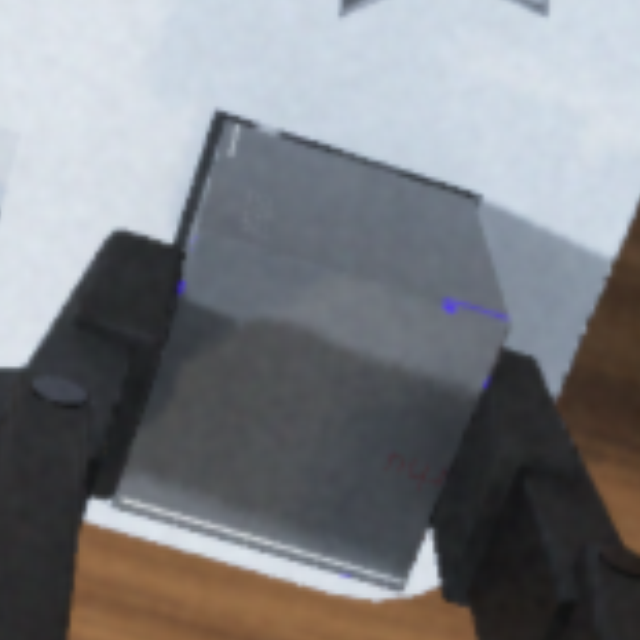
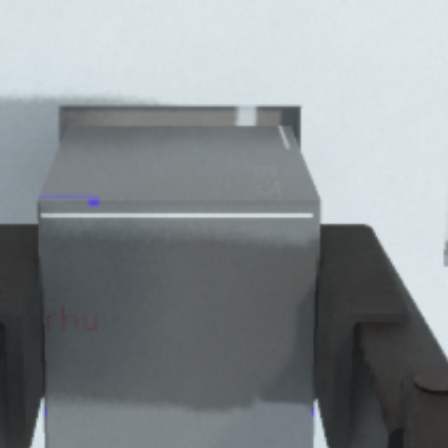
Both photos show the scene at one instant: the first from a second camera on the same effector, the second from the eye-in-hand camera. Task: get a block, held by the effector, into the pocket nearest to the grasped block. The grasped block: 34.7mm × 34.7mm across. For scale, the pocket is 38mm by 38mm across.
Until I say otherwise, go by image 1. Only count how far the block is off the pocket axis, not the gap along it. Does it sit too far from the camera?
No.
